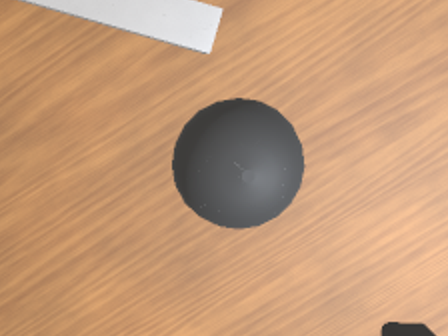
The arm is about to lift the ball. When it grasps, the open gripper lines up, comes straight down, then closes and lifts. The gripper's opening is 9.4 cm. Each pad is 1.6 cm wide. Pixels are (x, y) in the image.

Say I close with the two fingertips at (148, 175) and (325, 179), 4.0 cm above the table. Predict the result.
It's held firmly, and lifts cleanly.
